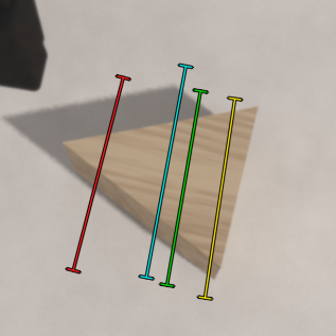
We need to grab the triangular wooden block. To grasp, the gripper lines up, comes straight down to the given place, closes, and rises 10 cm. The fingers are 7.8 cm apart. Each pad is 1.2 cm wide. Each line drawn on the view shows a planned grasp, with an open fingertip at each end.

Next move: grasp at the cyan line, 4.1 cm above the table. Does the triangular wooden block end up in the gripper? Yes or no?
No
